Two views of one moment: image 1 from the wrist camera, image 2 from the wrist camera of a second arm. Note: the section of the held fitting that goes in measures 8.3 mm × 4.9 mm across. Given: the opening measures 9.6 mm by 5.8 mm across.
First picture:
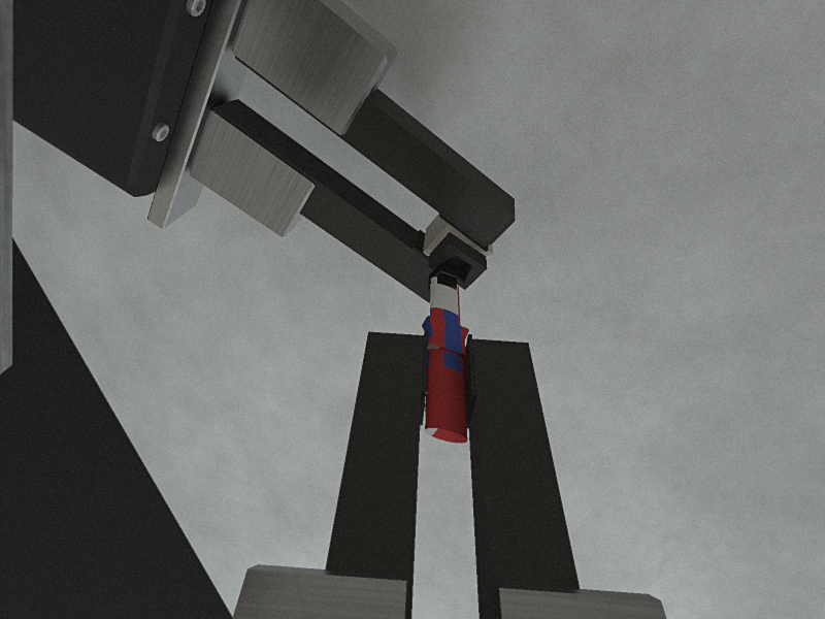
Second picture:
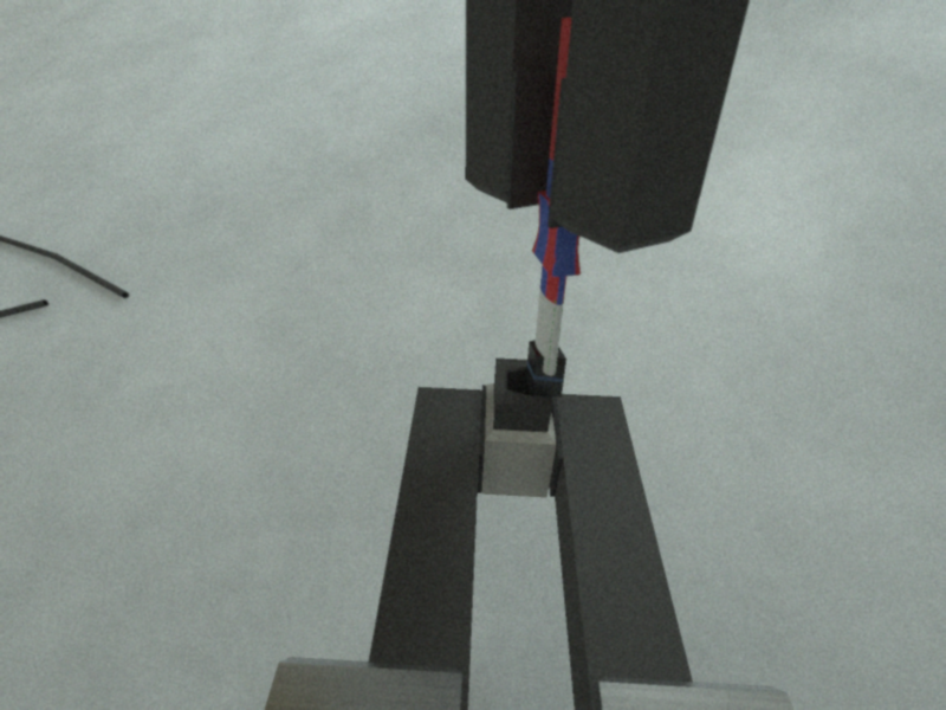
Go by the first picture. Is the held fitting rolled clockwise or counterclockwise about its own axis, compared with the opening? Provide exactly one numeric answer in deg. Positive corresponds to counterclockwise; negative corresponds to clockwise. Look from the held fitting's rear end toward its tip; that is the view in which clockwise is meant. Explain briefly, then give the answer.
Across its tip, its midline runs from (432, 267) to (457, 277)
Matched to the opening, that would run from (433, 265) to (455, 279)
So it's rolled about 12° counterclockwise
So: 12
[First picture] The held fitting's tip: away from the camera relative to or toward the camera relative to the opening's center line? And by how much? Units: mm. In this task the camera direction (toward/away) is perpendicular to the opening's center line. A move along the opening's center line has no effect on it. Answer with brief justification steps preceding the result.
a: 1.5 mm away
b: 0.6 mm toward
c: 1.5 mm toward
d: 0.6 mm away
The first picture: tip at (444, 272), opening at (457, 267)
The second picture: tip at (541, 386), opening at (522, 380)
Let g be the gap along the axis, d the offset away from the first picture's camera, and s the offset to the right in the first picture
s ≈ -3.7 mm
In the first picture it looks 1.4 mm out along the axis: 0.58 g + 0.82 d + 0.02 s = 1.4
In the second picture it looks -0.7 mm out along the axis: 0.8 g + 0.4 d + 0.44 s = -0.7
Solving: g = 0.4 mm, d = 1.5 mm
So: a
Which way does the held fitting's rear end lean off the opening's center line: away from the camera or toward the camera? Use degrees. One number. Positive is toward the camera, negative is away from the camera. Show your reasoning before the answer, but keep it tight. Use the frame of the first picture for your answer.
If it were straight, the held fitting would be seen about 36° from end-on
It's seen about 36° from end-on
Its rear end leans 36 - 36 = 0°
So: 0
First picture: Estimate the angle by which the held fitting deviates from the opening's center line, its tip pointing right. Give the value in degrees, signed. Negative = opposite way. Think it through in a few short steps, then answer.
Tip at (444, 272)
50 mm back along its center line: (446, 410)
If it were straight, that would be at (437, 409)
The difference has a component of 8.9 px right
At about 4.69 px/mm, that's 8.9 / 4.69 = 1.9 mm
Its rear end leans asin(1.9 / 50) = 2° that way, so its tip points left
So: -2
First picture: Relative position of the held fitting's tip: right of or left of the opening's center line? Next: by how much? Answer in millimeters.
Left, 3.7 mm
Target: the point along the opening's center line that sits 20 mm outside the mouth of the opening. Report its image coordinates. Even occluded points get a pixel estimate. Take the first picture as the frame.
(456, 311)
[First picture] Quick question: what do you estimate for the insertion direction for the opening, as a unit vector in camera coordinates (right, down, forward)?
[0.09, -0.66, 0.75]
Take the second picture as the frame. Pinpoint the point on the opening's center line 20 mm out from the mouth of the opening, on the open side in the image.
(532, 283)
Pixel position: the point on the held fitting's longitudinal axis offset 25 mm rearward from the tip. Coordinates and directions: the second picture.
(555, 257)
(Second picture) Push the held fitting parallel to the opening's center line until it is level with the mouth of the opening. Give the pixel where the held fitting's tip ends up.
(541, 387)
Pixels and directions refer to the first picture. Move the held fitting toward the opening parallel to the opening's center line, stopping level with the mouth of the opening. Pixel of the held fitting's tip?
(444, 272)
